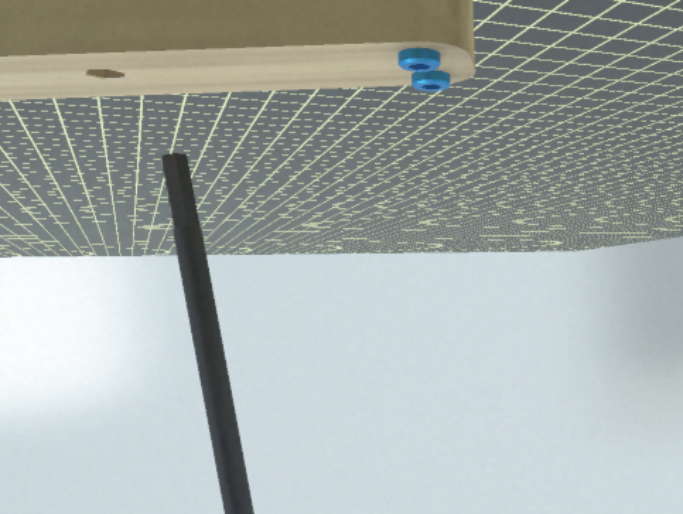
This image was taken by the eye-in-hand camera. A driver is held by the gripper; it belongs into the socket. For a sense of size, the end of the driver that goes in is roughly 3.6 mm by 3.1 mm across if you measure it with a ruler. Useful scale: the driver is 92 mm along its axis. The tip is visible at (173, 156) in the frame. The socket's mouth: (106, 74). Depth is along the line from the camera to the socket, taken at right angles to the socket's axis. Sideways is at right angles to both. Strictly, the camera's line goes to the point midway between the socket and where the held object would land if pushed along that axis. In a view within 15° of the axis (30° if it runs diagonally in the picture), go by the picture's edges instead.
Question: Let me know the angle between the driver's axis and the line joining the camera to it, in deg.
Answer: 74 deg

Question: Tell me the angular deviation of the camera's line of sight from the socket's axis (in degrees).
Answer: 76 deg

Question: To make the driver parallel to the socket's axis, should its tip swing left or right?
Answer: Right

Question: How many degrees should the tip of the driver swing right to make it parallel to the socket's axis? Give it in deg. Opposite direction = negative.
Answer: 7

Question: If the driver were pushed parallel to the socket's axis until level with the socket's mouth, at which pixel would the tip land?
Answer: (171, 108)

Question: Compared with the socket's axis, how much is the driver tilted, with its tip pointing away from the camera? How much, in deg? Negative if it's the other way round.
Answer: 7

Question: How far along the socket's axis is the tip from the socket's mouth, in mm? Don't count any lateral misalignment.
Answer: 6 mm

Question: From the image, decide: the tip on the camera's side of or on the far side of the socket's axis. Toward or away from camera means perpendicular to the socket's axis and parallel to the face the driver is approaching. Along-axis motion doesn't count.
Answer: Far side

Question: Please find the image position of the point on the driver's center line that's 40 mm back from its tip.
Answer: (227, 449)
